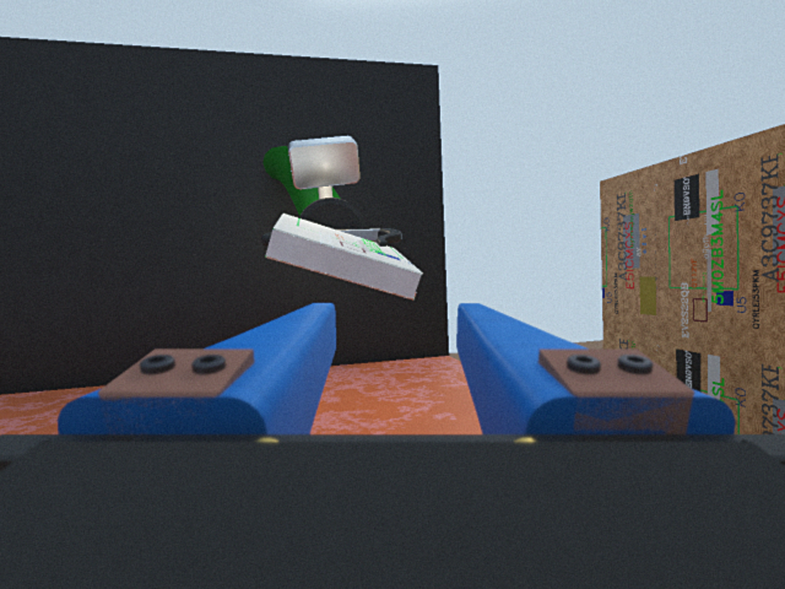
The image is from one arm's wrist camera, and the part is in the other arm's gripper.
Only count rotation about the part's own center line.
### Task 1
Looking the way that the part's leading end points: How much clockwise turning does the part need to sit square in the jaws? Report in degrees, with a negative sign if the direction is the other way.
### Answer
19
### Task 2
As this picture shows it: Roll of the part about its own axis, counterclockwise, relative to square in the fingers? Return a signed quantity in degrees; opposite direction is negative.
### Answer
-19
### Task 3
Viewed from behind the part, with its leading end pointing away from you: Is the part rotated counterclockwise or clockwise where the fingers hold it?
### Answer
counterclockwise
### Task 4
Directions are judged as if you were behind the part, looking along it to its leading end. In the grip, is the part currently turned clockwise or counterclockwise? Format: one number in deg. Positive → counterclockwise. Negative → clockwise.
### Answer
19
